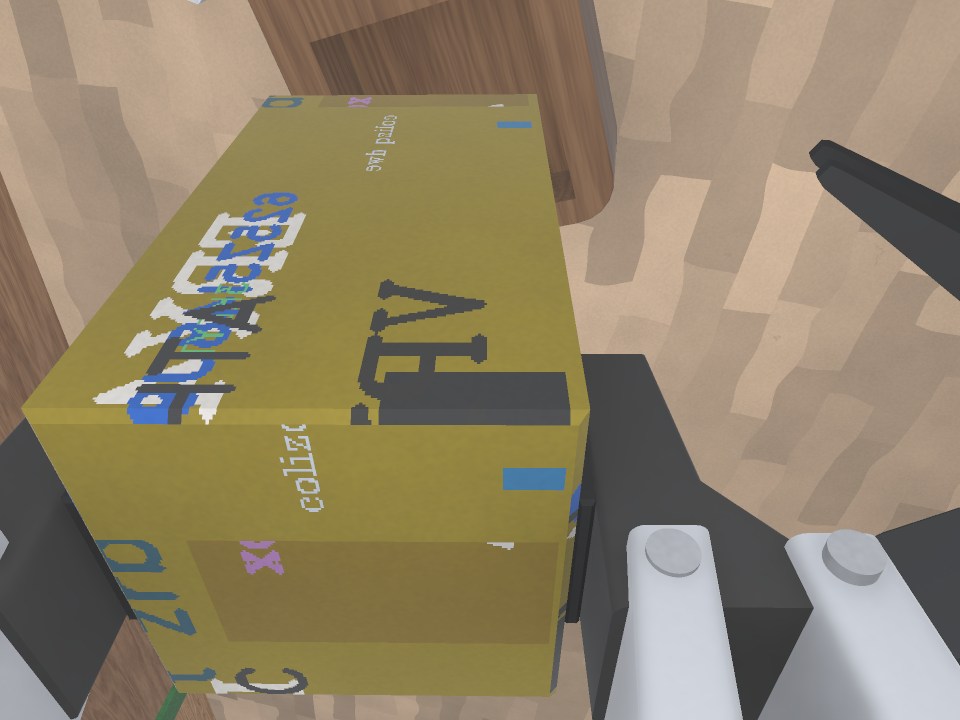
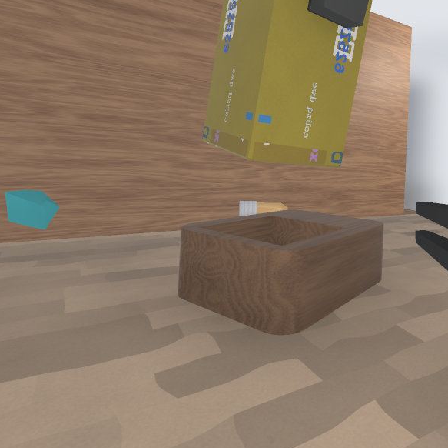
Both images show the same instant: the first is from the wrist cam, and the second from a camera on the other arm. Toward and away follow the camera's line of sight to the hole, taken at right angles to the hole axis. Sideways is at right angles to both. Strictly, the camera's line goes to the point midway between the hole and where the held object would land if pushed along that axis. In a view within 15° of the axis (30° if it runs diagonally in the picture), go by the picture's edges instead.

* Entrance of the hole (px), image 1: [447, 123]
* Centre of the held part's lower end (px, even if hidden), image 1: [412, 214]
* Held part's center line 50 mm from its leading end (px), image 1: [381, 370]
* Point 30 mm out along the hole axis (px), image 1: [416, 180]
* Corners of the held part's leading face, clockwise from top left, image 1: [276, 99], [530, 97], [523, 309], [315, 309]
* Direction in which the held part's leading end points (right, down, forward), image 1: [0.01, -0.61, 0.79]
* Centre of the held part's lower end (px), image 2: [270, 154]
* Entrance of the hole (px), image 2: [275, 227]
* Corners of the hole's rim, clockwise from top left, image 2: [197, 227], [271, 215], [346, 227], [281, 245]
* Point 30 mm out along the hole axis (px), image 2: [278, 165]
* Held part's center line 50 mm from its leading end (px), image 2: [288, 48]
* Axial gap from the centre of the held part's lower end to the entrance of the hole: 35 mm
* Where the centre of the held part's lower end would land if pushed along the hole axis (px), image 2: [266, 228]
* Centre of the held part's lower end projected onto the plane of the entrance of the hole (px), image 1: [448, 144]
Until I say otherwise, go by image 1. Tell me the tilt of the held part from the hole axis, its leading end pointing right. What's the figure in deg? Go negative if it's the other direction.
-7
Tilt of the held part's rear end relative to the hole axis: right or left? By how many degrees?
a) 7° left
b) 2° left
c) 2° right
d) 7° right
d
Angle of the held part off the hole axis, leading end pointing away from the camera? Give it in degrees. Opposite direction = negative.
7
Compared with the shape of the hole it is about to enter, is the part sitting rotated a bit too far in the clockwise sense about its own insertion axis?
Yes
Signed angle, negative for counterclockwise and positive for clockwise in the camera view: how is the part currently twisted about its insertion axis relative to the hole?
17°
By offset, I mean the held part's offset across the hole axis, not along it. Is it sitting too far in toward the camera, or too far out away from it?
Too far out away from it
